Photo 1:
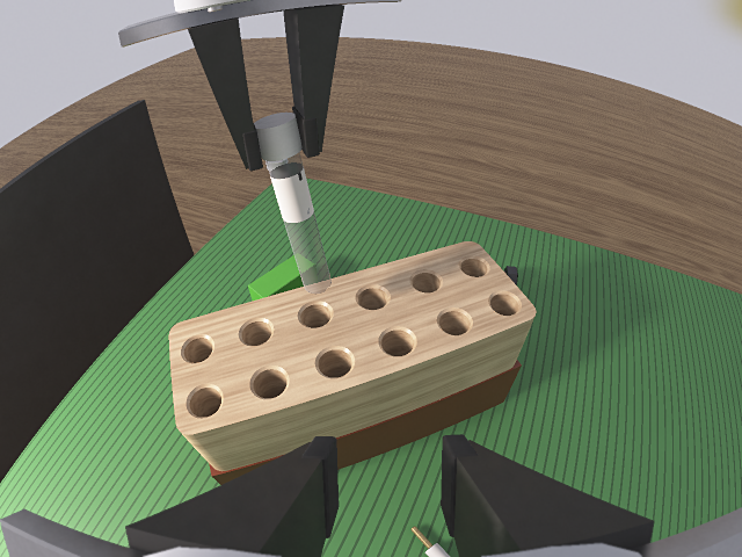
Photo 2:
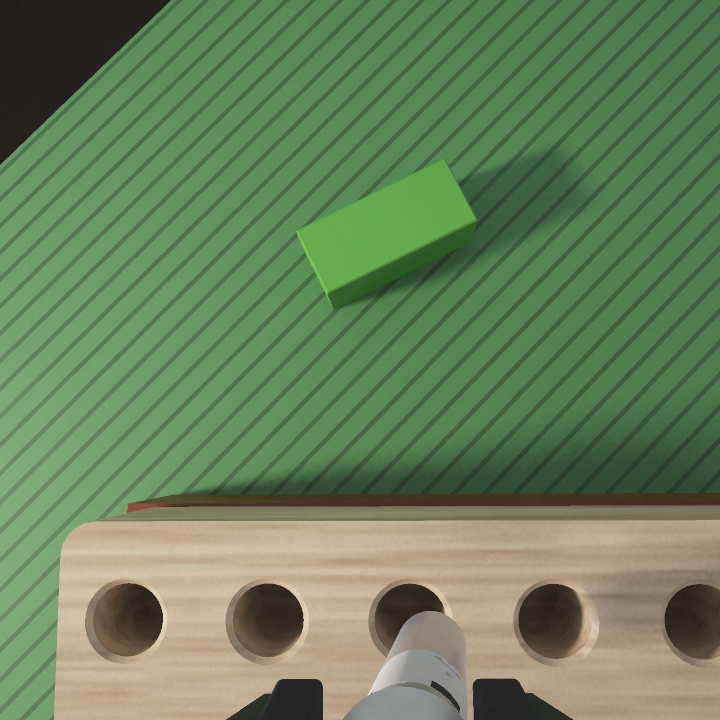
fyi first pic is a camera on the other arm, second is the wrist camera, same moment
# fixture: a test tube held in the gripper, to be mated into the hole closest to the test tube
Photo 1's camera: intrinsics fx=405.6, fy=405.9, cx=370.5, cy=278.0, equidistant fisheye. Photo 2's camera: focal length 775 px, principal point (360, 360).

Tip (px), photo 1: (318, 285)
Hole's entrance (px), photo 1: (315, 314)
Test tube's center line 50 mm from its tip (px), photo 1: (295, 204)
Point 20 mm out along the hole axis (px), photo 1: (311, 289)
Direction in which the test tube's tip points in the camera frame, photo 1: [0.12, 0.73, 0.67]
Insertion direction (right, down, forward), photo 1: [0.02, 0.72, 0.69]
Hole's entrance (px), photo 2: (410, 621)
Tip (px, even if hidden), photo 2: (431, 646)
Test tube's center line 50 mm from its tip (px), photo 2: (417, 707)
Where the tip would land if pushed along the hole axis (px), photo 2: (427, 623)
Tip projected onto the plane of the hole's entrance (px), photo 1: (322, 312)
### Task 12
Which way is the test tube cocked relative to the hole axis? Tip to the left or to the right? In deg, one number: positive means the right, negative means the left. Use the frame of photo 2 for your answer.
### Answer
5
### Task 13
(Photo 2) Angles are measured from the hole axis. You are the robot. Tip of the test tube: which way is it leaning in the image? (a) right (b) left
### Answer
a
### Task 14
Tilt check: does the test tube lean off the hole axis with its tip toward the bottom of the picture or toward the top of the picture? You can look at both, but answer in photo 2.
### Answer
Down
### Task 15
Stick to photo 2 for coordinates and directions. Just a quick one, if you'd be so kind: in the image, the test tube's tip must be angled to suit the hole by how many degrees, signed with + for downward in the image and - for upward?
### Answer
-3°
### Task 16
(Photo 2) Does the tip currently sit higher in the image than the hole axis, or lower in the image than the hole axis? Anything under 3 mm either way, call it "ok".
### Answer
ok
